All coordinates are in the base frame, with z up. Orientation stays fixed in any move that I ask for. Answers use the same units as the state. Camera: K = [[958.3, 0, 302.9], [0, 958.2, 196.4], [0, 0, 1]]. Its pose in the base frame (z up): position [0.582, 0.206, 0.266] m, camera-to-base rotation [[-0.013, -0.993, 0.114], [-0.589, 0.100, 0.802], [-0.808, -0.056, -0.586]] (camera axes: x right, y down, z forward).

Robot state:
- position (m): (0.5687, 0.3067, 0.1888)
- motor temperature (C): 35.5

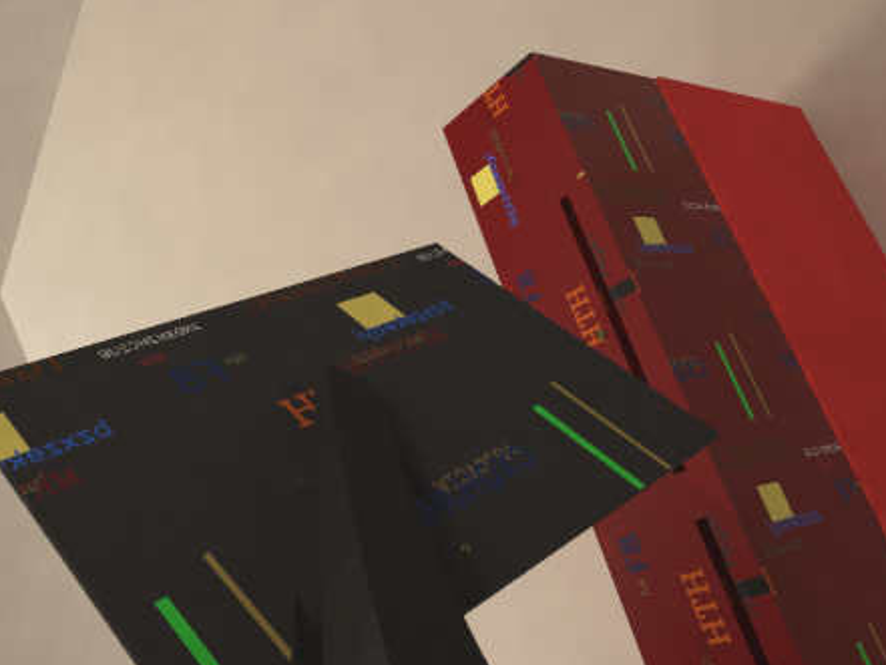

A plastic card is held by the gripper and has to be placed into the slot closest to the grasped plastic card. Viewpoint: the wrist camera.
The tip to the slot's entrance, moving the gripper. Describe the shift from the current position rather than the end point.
(-0.0003, 0.0138, -0.0331)
